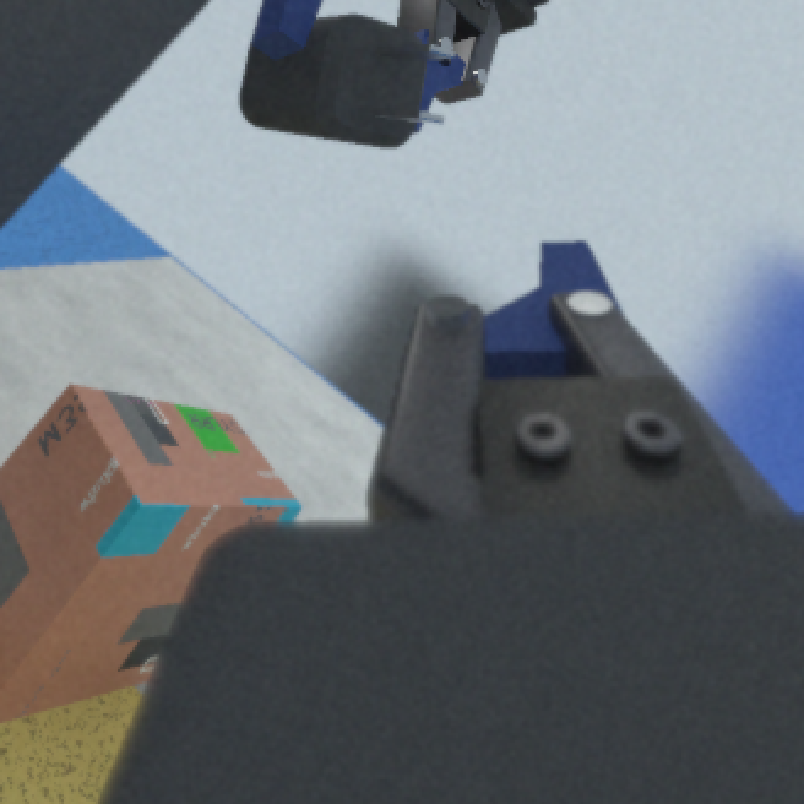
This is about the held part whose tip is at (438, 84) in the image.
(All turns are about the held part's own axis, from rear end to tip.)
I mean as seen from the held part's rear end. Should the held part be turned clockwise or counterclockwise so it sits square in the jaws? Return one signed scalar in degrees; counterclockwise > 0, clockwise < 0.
20
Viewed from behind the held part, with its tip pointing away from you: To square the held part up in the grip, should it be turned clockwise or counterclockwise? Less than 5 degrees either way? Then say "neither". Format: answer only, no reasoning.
counterclockwise
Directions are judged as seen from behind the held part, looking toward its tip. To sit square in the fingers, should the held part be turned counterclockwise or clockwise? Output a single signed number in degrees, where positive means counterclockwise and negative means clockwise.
20
